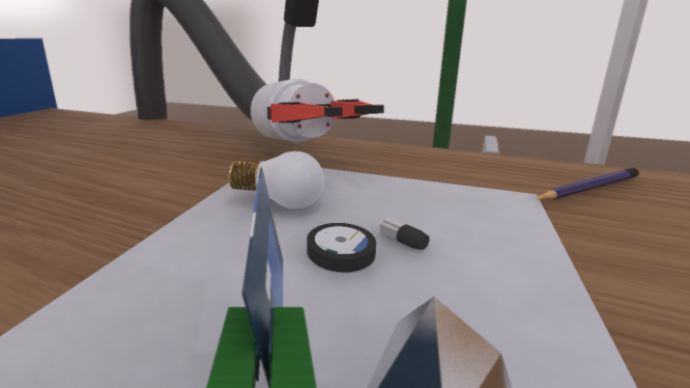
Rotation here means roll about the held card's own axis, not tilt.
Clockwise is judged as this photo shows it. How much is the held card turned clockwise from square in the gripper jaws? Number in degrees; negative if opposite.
-11

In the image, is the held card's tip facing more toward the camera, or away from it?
Away

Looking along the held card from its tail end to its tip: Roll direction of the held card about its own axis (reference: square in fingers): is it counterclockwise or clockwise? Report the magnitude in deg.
11 degrees counterclockwise

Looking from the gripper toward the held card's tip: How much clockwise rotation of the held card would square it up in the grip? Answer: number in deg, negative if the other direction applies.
+11
